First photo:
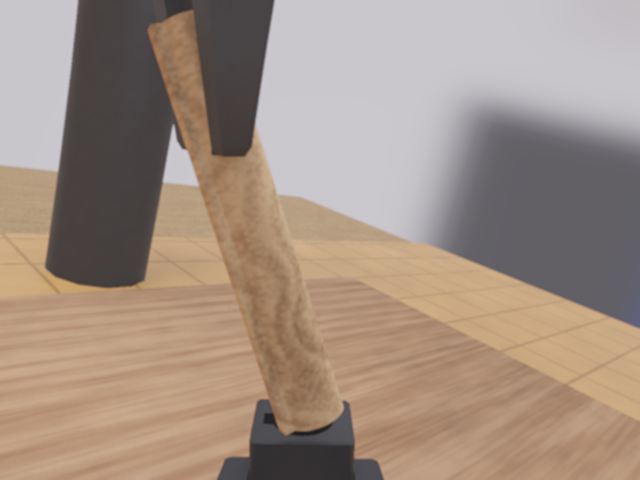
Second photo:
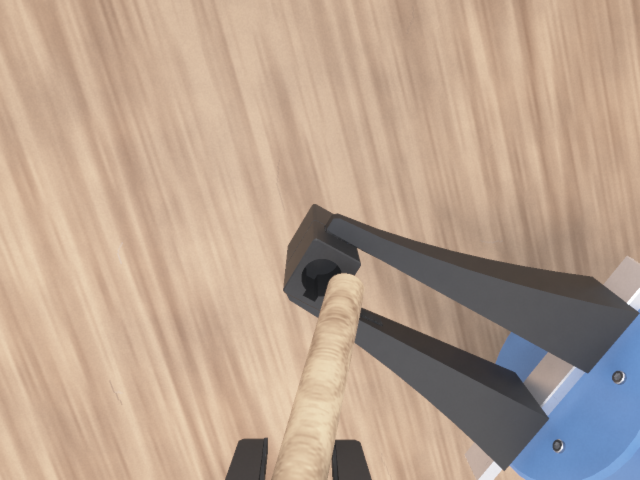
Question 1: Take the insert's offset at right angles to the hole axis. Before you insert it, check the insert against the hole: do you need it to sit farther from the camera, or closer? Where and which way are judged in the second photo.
Closer
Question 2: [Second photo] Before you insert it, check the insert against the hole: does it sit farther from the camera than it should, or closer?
Farther
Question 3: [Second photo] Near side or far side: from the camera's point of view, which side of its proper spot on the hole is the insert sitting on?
Far side
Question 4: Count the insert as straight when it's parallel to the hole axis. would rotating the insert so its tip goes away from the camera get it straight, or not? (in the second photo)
yes
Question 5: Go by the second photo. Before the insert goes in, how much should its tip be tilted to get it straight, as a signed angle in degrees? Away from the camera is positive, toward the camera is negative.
+13°
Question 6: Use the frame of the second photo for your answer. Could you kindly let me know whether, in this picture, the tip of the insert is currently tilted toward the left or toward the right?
The tip is tilted toward the right.
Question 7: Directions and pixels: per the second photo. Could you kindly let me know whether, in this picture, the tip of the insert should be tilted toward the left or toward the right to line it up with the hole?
The tip should be tilted toward the left.
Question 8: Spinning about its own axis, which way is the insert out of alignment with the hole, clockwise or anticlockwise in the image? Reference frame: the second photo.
It's out anticlockwise.
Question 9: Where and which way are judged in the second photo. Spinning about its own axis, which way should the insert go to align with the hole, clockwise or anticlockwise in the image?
It should go clockwise.
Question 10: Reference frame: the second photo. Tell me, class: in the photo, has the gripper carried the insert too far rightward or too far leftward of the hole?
It has carried it too far rightward.
